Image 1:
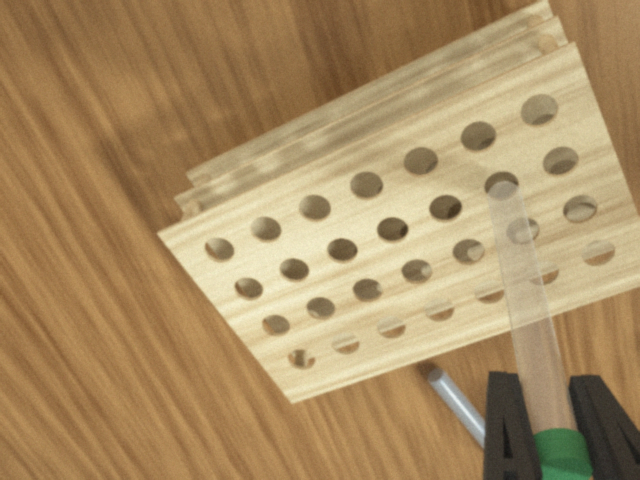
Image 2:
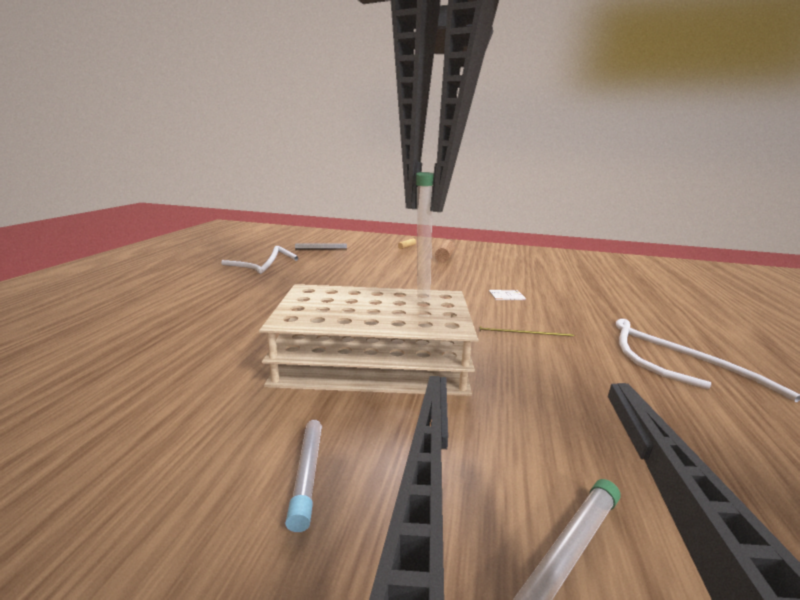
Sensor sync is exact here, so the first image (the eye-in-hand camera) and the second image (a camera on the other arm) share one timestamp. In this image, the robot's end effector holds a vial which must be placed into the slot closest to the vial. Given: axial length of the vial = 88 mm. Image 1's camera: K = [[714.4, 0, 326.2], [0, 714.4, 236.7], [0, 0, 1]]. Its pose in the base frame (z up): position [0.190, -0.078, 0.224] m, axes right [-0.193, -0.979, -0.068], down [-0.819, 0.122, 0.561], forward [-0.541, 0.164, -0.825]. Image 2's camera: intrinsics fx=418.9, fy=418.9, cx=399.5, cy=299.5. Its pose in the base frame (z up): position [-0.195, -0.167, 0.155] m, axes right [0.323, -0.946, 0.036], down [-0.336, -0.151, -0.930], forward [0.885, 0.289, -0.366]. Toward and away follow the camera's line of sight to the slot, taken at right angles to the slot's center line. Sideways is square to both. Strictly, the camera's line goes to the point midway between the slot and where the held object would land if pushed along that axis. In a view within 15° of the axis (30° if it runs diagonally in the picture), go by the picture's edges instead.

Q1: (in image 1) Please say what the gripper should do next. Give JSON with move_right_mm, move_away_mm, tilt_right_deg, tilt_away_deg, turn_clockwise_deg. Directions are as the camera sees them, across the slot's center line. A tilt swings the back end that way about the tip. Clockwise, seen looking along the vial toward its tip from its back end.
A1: {"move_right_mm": -0.1, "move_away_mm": 0.1, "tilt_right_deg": 2, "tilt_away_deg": -7, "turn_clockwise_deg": 0}
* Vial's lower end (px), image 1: [503, 193]
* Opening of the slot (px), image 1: [501, 186]
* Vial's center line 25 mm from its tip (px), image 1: [516, 252]
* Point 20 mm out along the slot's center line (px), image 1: [511, 223]
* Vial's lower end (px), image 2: [423, 298]
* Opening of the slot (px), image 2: [423, 304]
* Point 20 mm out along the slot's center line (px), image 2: [425, 278]
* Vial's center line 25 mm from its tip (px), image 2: [424, 266]
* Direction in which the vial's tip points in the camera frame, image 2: [0.02, 0.88, 0.47]
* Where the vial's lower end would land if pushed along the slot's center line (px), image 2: [423, 304]
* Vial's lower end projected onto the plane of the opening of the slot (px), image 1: [501, 185]
